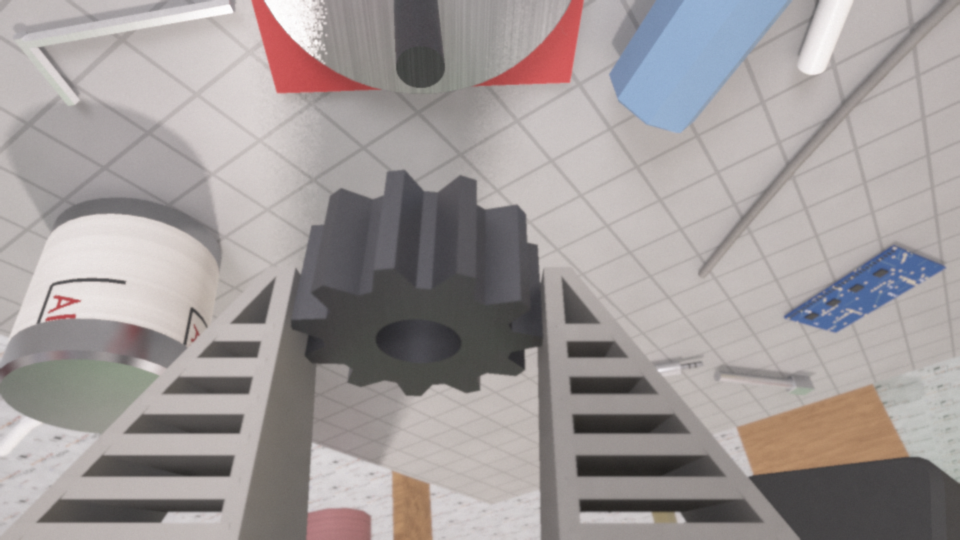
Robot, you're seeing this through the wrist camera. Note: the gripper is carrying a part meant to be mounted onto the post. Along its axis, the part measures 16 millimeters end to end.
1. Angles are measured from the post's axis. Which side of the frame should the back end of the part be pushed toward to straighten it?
Right
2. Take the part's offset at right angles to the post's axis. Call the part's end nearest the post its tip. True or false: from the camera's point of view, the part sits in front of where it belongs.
True
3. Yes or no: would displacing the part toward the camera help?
No
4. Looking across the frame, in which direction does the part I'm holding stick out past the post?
To the left.
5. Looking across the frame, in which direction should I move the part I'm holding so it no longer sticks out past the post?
To the right.
